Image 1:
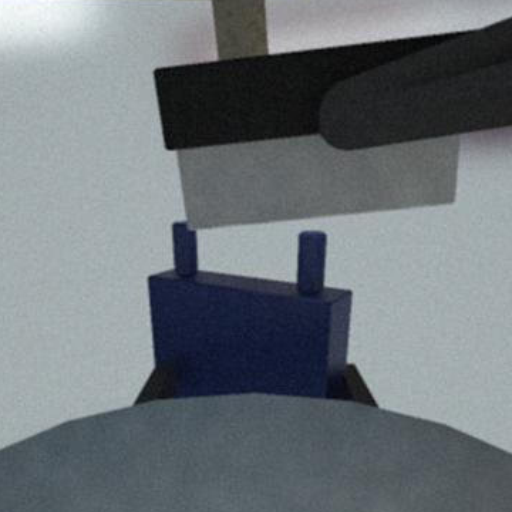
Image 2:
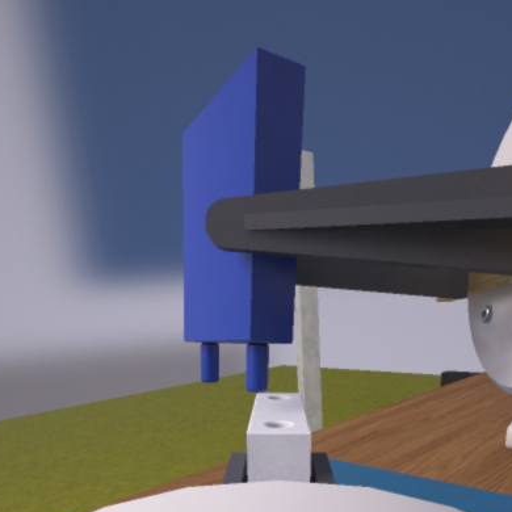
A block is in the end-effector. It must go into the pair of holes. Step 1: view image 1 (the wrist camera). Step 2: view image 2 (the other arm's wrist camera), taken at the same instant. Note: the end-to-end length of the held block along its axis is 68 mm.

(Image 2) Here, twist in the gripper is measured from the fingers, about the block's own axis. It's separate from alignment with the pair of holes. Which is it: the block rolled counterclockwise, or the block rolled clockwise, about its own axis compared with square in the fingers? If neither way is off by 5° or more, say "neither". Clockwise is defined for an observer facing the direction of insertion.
Counterclockwise

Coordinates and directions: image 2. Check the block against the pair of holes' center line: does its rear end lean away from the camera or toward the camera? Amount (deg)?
Away, 5°

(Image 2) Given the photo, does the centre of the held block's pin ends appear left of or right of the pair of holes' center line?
Left

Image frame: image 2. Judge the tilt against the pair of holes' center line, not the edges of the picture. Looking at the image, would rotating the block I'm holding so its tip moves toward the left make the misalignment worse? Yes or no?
Yes

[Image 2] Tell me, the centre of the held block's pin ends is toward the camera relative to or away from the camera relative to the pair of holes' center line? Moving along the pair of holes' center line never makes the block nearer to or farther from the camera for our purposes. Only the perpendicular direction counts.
Away

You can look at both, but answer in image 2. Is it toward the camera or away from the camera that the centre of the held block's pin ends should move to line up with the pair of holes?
Toward

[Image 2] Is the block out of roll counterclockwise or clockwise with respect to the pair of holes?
Counterclockwise

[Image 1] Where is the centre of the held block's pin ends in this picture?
(243, 226)

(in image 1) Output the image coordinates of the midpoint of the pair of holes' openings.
(315, 212)

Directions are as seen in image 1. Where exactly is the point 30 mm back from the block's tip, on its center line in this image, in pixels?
(244, 360)

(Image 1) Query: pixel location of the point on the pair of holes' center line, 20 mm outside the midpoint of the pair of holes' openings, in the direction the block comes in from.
(319, 317)

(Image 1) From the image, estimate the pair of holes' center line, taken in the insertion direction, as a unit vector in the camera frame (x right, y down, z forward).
[-0.10, -0.89, -0.44]

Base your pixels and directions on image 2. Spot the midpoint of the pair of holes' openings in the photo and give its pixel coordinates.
(279, 409)

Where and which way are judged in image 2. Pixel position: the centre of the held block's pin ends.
(230, 386)

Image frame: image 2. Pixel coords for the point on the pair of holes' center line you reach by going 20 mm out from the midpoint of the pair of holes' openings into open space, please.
(279, 326)

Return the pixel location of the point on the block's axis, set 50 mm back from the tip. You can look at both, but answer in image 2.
(233, 185)

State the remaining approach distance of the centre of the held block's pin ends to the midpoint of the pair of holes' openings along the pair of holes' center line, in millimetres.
3 mm

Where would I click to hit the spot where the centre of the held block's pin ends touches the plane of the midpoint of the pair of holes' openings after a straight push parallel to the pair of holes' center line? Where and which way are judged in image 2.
(231, 398)

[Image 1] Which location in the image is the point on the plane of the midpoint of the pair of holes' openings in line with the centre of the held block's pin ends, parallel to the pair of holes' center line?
(242, 209)

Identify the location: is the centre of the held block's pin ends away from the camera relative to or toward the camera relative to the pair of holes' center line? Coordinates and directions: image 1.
Away

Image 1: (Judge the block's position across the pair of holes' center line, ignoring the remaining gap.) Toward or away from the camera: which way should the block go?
Toward the camera

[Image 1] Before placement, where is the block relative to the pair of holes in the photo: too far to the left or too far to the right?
It's too far to the left.

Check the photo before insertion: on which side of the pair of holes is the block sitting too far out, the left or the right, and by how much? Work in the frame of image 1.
The left, 14 mm
